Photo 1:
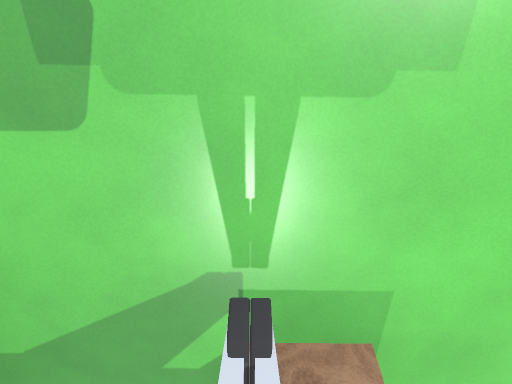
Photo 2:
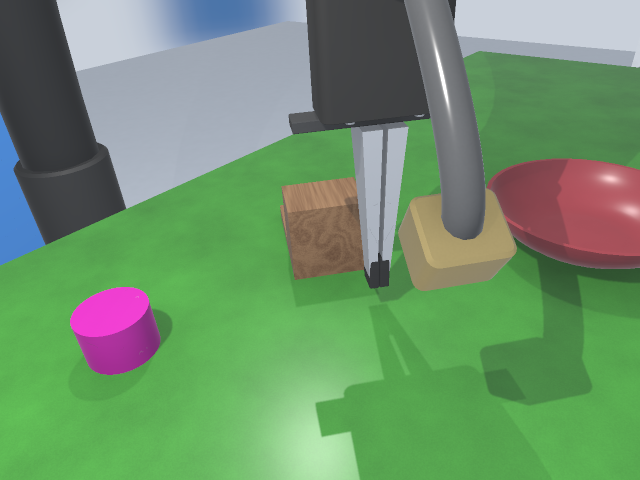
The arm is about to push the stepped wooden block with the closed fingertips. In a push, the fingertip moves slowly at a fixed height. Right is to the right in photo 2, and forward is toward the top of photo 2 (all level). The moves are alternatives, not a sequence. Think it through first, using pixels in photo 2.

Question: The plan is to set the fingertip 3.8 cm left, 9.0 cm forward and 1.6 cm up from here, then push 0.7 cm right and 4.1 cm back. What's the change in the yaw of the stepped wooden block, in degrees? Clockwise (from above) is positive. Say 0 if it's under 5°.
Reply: Center of mass: [322, 226]
Path: [314, 192] to [324, 219]
The line of the push goes through the center of mass.
That leaves almost no lever to turn it.
Answer: 0

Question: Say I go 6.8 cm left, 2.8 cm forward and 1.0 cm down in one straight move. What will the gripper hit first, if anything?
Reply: Path of the gripper's tip: [376, 280] to [271, 271]
Height above the table: 1.8 cm to 0.8 cm
After 5.2 cm, a finger hits the stepped wooden block at [295, 211].
Answer: The stepped wooden block

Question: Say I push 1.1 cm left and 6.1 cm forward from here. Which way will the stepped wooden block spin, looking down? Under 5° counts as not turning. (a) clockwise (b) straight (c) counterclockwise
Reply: Center of mass: [322, 226]
Path: [376, 280] to [353, 229]
Looking along the push, its line passes 2.2 cm right of the center of mass.
Pushing on the right turns it counterclockwise.
Answer: c

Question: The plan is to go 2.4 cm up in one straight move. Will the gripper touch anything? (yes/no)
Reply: Path of the gripper's tip: [376, 280] to [376, 247]
Height above the table: 1.8 cm to 4.2 cm
Nothing is in the way.
Answer: no

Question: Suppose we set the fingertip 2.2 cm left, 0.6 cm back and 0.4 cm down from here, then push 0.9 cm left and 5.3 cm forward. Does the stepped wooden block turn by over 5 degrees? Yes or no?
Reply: Center of mass: [322, 226]
Path: [342, 292] to [326, 245]
The line of the push goes through the center of mass.
That leaves almost no lever to turn it.
Answer: No

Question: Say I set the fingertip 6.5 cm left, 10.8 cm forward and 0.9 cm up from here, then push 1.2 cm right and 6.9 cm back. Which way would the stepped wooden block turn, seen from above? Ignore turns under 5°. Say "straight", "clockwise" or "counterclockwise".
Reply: Center of mass: [322, 226]
Path: [281, 191] to [292, 237]
Looking along the push, its line passes 2.4 cm right of the center of mass.
Pushing on the right turns it counterclockwise.
Answer: counterclockwise
